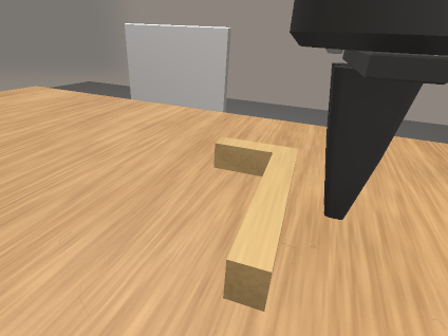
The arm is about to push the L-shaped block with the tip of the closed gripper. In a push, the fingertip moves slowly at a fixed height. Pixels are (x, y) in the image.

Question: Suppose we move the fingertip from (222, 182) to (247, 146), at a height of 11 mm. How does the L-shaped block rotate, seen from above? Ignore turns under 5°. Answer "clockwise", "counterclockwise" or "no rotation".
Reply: clockwise
